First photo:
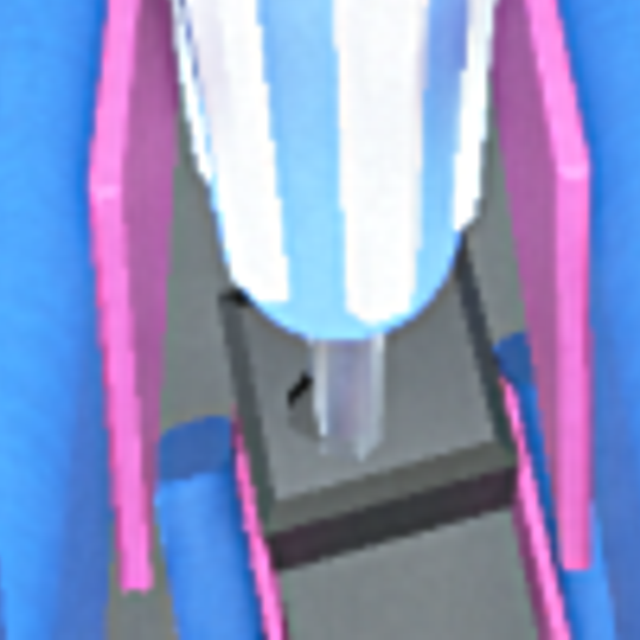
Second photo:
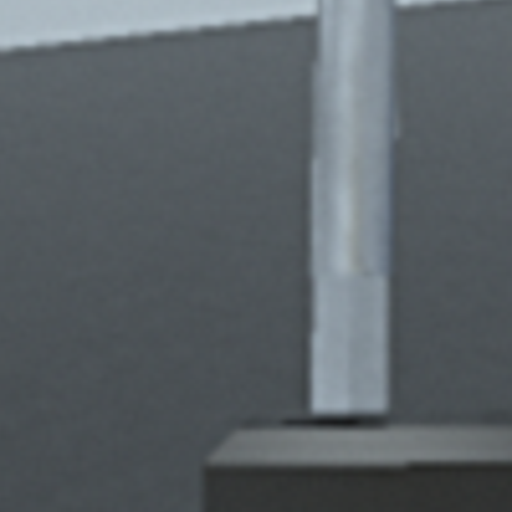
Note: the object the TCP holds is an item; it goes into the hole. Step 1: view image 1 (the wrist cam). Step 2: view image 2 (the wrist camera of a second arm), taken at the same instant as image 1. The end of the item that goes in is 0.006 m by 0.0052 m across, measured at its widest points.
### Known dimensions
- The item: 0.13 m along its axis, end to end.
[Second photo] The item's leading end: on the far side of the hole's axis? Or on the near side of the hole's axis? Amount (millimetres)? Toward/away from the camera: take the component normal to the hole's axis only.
near side, 2.5 mm

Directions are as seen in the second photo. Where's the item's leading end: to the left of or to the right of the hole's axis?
right

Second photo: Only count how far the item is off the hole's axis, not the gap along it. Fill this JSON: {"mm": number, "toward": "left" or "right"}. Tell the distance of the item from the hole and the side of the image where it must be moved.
{"mm": 2.1, "toward": "left"}

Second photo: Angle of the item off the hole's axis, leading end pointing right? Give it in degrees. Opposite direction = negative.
-2

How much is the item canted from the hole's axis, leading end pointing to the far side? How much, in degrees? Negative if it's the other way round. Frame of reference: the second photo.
-3
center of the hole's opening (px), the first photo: x=320, y=404
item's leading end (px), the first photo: x=349, y=427
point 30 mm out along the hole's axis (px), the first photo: x=306, y=337
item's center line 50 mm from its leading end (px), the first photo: x=342, y=262
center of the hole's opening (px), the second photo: x=319, y=422
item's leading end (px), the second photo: x=348, y=417
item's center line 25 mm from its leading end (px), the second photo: x=356, y=75
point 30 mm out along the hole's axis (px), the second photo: x=316, y=18
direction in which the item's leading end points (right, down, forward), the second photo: [-0.02, 0.98, -0.20]
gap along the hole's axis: 0.5 mm
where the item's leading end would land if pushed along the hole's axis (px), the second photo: x=348, y=424
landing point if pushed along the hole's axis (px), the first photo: x=349, y=428
